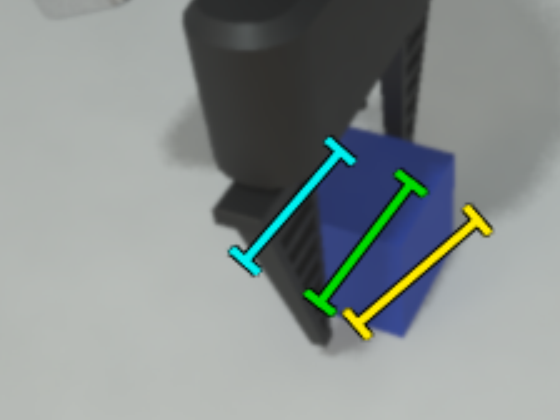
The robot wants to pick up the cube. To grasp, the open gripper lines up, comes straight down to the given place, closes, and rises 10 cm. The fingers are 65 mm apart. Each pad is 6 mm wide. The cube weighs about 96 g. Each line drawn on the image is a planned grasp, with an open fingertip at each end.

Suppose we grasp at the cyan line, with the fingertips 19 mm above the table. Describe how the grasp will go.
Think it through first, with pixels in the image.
Open fingertips: (244, 260) and (340, 151)
Way in: clear.
Between the pads: nothing. They close 4 mm to the side of it.
Answer: The fingers miss it, and close on air.
